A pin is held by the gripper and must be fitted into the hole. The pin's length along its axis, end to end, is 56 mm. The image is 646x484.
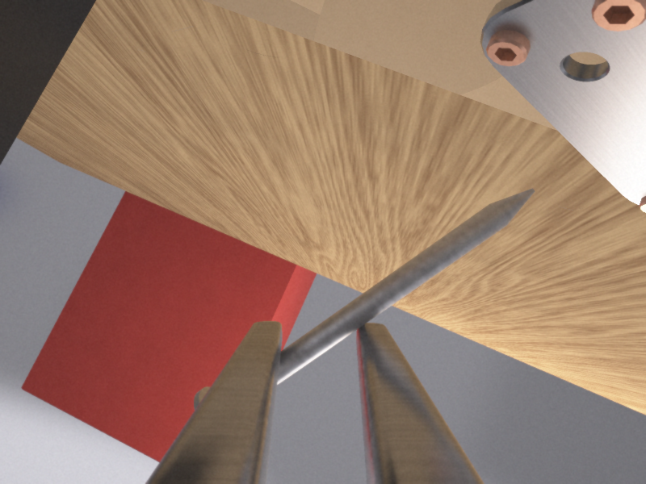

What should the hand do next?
Tilt the pin's back end 34 degrees right and 5 degrees closer to the camera, pivoting on its tip. Then slide it straight in.
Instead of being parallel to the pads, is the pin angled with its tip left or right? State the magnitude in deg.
Right, 52 degrees
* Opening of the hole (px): (584, 67)
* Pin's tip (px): (533, 190)
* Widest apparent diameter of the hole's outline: 45 px
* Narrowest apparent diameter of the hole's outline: 27 px
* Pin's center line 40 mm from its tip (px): (295, 356)
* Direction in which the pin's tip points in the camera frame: [0.80, -0.59, -0.15]
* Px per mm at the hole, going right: 8.0
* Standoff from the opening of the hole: 19 mm
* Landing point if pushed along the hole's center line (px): (579, 69)
